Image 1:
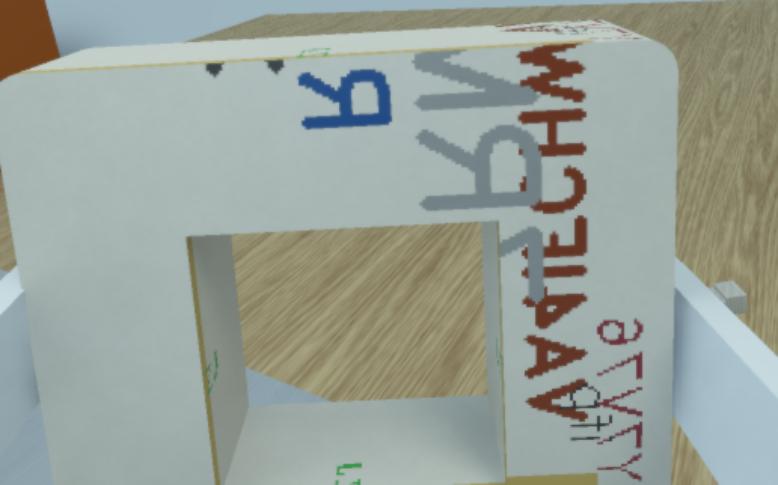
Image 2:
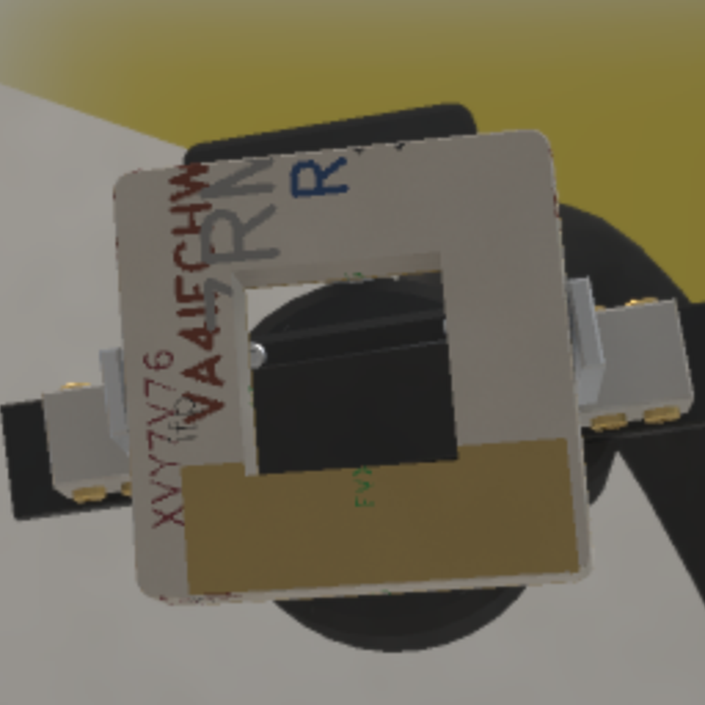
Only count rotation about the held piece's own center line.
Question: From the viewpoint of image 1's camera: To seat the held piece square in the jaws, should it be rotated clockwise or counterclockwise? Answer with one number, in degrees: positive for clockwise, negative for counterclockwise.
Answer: 4
